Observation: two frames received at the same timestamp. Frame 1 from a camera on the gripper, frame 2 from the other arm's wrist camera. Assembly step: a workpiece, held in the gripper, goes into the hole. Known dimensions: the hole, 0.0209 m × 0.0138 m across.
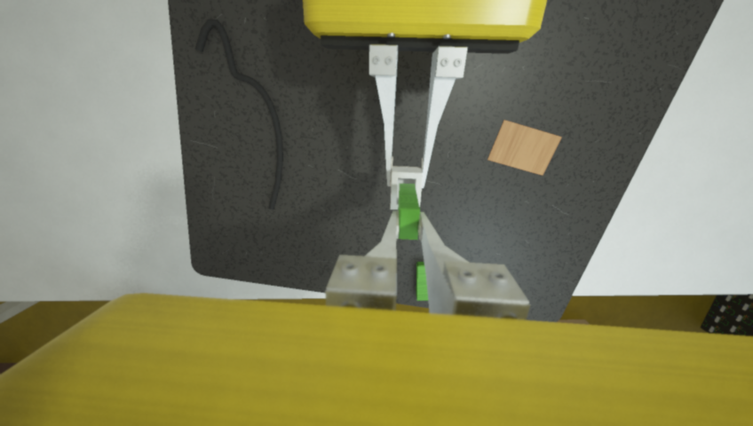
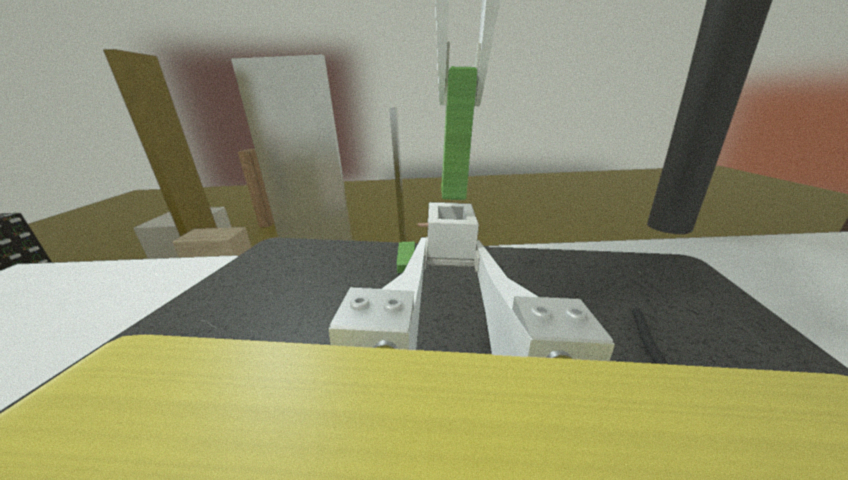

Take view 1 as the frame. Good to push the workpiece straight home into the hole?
Yes. It's lined up and straight, so slide it straight in.
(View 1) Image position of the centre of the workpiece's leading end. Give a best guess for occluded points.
[406, 195]
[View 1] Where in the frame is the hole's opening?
[405, 191]
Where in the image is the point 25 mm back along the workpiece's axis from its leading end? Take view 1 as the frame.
[407, 206]
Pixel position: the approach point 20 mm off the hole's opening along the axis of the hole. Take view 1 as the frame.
[406, 200]
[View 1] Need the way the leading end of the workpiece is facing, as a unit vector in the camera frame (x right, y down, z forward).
[0.08, -0.36, 0.93]
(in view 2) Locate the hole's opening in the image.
[451, 212]
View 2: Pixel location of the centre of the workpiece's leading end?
[453, 195]
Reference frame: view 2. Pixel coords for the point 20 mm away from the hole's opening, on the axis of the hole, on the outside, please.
[454, 172]
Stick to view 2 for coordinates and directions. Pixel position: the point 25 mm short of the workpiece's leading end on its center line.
[456, 142]
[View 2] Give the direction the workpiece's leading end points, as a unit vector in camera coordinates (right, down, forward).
[-0.03, 0.91, 0.41]
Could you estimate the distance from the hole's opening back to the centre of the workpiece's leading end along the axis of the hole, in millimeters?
9.0
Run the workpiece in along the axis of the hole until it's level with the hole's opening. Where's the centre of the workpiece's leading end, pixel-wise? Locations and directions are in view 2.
[451, 212]
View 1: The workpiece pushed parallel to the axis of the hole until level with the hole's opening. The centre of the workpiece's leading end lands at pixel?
[405, 191]
